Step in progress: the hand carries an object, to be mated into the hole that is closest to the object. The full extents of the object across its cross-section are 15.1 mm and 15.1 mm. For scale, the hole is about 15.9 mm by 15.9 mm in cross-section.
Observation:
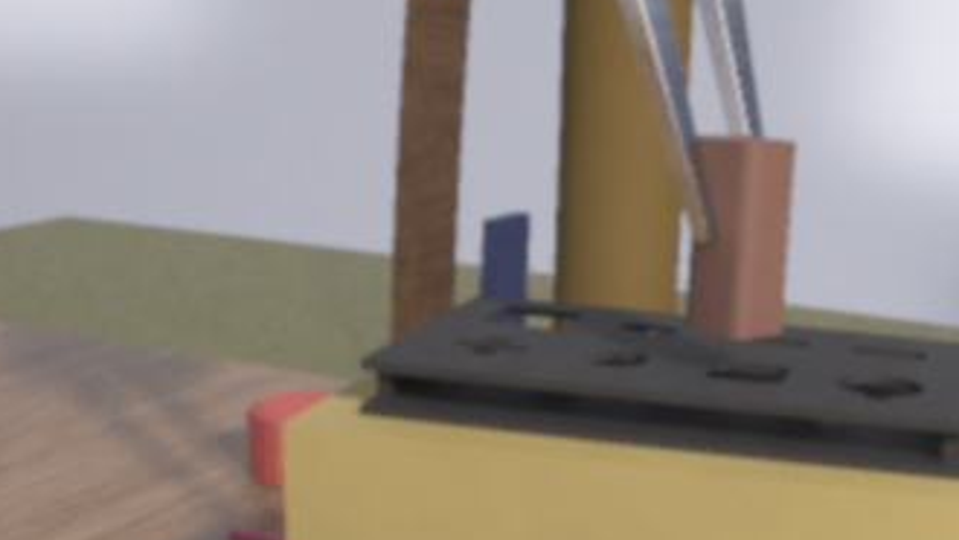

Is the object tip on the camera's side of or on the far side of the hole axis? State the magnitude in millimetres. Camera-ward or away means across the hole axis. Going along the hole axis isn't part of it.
Unclear from this view: somewhere between 8 mm to the camera's side and 3 mm to the far side. A closer look or another angle would help.
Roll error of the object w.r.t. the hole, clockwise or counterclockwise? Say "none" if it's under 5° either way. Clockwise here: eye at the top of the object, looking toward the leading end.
Clockwise
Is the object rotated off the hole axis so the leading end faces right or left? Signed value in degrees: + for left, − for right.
0
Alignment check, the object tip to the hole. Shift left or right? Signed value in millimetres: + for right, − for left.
3
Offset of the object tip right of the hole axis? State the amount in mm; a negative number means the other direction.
-3
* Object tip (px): (733, 329)
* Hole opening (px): (746, 371)
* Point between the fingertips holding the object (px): (738, 239)
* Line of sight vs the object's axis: 79°
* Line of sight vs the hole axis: 76°
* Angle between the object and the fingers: 22°
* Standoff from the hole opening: 8 mm
